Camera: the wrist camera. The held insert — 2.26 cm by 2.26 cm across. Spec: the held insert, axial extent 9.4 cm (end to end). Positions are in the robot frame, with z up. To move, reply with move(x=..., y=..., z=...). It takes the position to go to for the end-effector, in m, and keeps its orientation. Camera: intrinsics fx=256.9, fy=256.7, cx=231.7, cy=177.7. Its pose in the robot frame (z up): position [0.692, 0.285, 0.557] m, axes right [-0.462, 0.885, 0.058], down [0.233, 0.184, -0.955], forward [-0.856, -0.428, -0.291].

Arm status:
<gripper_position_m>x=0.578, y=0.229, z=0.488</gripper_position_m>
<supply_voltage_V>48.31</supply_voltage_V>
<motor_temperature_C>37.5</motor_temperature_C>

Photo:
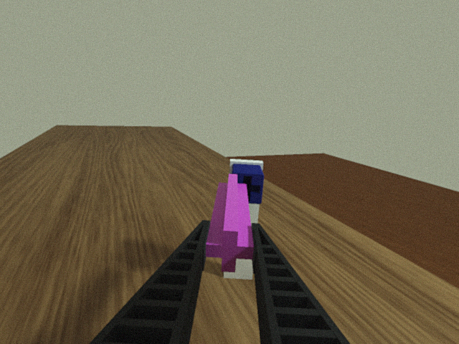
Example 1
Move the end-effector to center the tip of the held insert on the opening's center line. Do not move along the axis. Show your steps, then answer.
Now at x=0.578, y=0.229, z=0.488
Move by x=-0.006, y=0.011, z=-0.003
x: 0.578 - 0.006 = 0.572
y: 0.229 + 0.011 = 0.240
z: 0.488 - 0.003 = 0.485
Final answer: move(x=0.572, y=0.240, z=0.485)

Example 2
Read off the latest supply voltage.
48.31 V

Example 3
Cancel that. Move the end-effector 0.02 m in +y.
move(x=0.578, y=0.249, z=0.488)
